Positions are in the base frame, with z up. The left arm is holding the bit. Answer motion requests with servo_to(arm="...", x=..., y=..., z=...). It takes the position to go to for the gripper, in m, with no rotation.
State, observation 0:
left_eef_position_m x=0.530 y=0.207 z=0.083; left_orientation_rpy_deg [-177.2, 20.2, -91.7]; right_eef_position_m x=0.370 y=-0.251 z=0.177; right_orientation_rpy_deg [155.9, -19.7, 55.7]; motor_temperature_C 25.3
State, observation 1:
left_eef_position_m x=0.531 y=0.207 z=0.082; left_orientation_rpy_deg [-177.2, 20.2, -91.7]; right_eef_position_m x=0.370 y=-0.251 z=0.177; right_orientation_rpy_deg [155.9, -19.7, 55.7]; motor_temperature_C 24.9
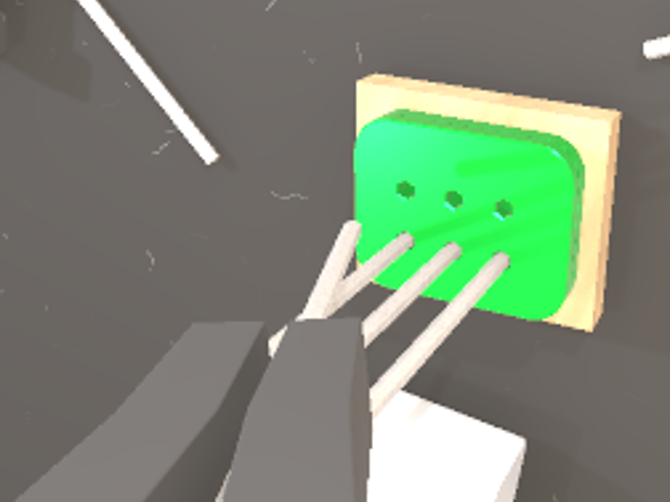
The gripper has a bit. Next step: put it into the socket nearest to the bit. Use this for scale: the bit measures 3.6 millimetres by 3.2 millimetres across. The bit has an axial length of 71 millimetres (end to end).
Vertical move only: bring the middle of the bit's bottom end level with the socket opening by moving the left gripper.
servo_to(arm="left", x=0.531, y=0.207, z=0.061)

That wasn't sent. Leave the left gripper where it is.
servo_to(arm="left", x=0.531, y=0.207, z=0.082)
